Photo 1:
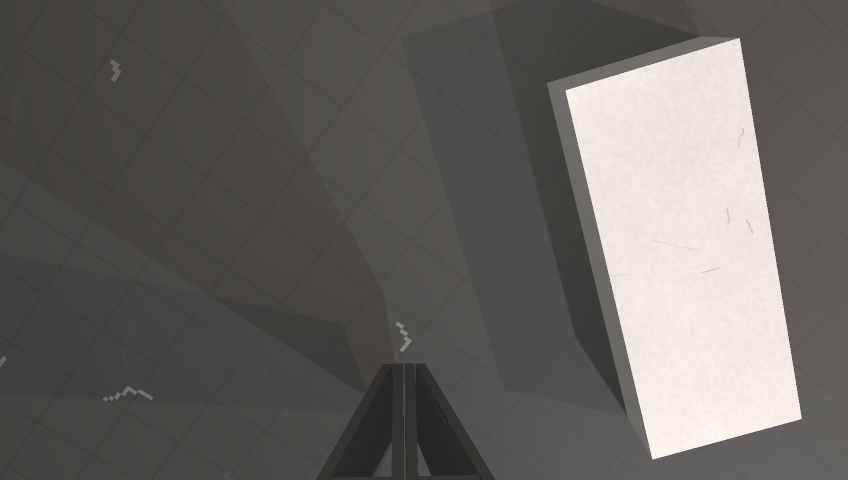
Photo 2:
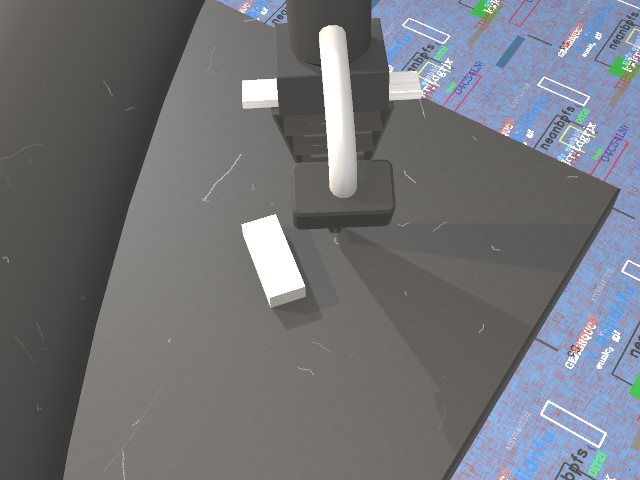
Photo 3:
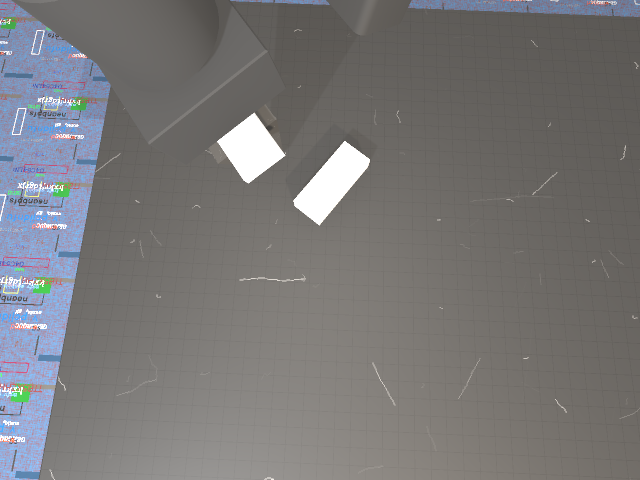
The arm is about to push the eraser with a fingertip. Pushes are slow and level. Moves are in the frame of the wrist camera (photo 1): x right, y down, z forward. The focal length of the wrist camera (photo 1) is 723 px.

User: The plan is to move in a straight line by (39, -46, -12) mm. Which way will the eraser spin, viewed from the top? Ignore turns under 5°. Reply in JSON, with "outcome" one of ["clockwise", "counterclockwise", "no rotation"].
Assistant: {"outcome": "clockwise"}

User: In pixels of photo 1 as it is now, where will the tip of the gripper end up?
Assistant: (683, 92)
